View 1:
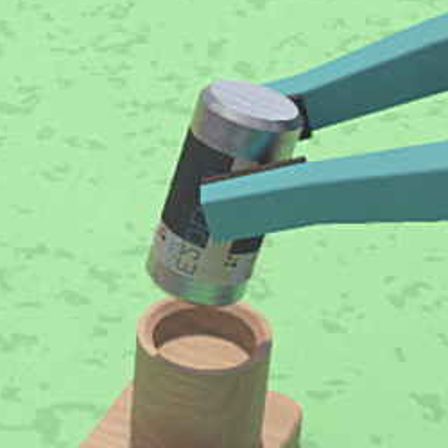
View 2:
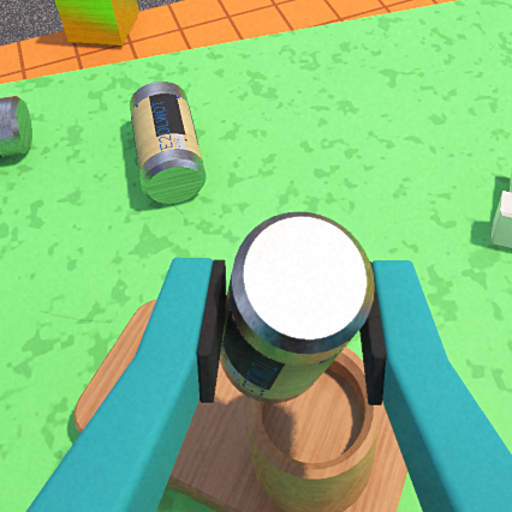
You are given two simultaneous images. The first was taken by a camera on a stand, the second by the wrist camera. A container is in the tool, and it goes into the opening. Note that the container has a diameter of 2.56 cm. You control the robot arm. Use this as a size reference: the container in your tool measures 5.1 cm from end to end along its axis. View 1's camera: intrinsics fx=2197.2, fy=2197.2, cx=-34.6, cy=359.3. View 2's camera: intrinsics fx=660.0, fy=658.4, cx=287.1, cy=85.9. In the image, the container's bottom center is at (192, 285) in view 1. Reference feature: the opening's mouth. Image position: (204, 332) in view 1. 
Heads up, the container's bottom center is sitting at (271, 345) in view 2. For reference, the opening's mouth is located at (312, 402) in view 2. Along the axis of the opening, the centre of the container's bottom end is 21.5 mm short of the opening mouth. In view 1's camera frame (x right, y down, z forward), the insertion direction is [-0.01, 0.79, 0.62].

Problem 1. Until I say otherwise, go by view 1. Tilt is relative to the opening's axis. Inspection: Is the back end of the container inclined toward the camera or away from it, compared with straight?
The back end is inclined 10° away from the camera.
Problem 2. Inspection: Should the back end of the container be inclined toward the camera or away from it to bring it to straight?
The back end should be inclined 10° toward the camera.
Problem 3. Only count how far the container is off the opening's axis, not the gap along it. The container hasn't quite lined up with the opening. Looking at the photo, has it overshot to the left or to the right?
It has overshot to the left.
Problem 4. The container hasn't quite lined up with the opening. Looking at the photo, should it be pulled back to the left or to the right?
It should be pulled back to the right.
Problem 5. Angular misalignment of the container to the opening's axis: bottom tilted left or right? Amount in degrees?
left, 12°
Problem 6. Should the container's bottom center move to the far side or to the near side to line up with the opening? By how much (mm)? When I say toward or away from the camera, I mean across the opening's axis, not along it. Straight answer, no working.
far side, 10 mm
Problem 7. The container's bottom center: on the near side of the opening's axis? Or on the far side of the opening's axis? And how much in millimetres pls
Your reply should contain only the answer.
near side, 10 mm
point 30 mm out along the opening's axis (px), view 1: (214, 236)
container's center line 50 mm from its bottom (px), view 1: (252, 103)
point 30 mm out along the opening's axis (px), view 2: (312, 347)
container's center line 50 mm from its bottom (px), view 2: (304, 276)
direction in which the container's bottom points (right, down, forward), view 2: [-0.14, 0.57, 0.81]
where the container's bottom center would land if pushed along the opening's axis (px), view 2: (275, 384)
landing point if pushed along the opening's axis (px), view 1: (186, 354)
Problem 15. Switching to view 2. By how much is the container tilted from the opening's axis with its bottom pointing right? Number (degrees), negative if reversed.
-9
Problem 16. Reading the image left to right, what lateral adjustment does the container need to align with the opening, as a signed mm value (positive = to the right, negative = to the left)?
+9 mm
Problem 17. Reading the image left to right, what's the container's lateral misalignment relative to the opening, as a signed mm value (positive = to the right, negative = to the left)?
-9 mm
